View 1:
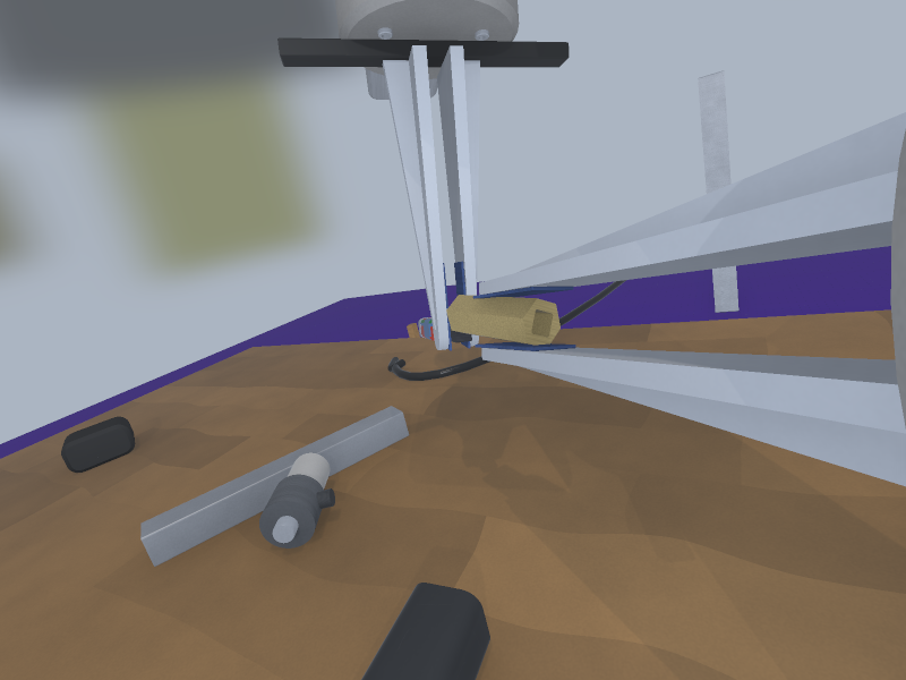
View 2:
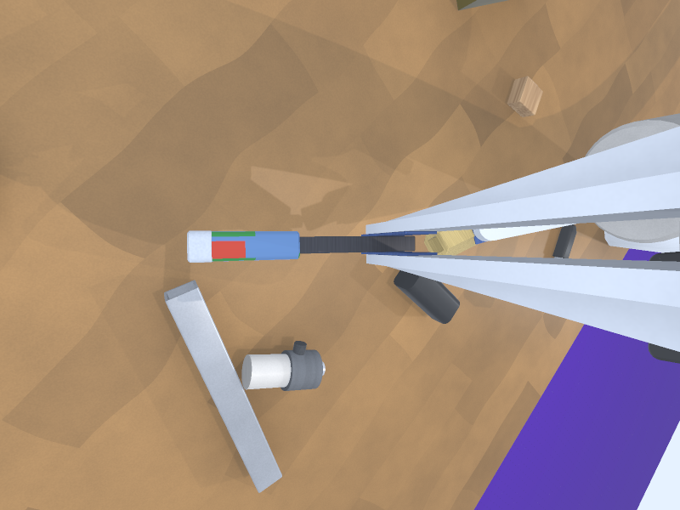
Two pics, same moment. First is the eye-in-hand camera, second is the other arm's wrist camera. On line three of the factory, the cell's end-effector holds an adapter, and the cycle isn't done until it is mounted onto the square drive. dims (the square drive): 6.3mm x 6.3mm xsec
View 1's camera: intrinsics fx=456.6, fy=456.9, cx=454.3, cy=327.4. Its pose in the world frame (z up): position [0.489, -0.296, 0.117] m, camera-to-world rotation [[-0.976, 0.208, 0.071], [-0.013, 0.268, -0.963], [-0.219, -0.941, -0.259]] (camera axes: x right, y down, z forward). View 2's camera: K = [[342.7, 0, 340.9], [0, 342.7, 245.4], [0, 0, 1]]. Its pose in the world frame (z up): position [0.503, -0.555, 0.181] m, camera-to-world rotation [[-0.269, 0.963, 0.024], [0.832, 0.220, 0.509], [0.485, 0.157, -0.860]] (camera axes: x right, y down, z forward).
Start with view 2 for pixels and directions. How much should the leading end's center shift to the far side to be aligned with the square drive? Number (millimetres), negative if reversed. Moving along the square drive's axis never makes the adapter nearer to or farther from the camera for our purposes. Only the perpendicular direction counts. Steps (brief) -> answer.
View 2: leading end at [435, 245], square drive at [411, 243]
View 1: leading end at [463, 314], square drive at [463, 333]
Let g be the gap along the axis, d the offset away from view 2's camera, and s the offset downward in view 2
s ≈ 0.9 mm
In view 2 it looks 9.4 mm out along the axis: 0.86 g - 0.5 d = 9.4
In view 1 it looks -6.5 mm across the axis (down is positive): 0.96 d + 0.28 s = -6.5
Solving: g = 6.8 mm, d = -7.0 mm
So: +7.0

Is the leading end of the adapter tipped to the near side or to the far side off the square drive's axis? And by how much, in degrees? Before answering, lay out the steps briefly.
Leading end at [435, 245]
10 mm back along its center line: [453, 236]
If it were straight, that would be at [456, 245]
The difference has a component of 1.5 px to the far side
At about 1.5 px/mm, that's 1.5 / 1.5 = 1.0 mm
Its tail end leans asin(1.0 / 10) = 6° that way, so its leading end points to the near side
So: near side, 6°

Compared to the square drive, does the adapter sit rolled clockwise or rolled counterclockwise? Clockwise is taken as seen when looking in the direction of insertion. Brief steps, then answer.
Across its leading end, its midline runs from [427, 230] to [443, 260]
Matched to the square drive, that would run from [430, 229] to [440, 260]
So it's rolled about 18° clockwise
So: clockwise
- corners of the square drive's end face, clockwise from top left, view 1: [455, 326], [469, 325], [471, 339], [456, 341]
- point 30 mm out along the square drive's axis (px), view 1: [485, 337]
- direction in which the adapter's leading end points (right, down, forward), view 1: [-0.53, -0.09, 0.84]
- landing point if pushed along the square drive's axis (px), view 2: [420, 245]
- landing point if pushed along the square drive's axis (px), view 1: [459, 314]

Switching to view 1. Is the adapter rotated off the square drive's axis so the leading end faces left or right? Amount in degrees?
left, 20°

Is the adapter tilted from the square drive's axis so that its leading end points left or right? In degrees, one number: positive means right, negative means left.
-20

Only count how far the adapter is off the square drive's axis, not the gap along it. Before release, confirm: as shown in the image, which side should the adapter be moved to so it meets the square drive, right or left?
Right

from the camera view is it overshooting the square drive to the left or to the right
to the left
